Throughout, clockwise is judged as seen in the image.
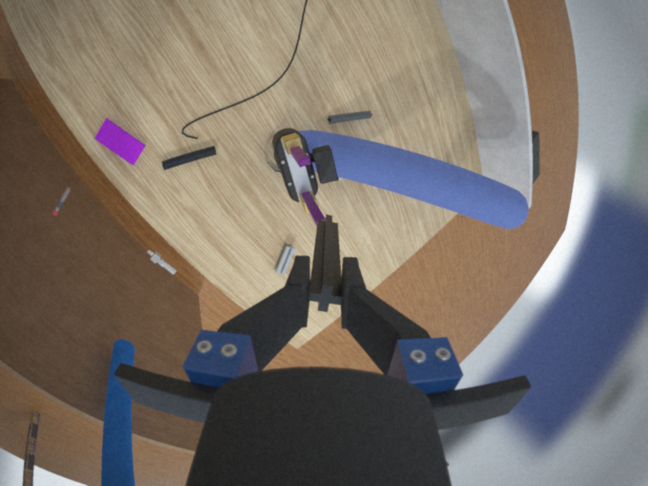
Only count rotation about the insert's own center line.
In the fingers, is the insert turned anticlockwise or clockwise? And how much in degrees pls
clockwise, 8°
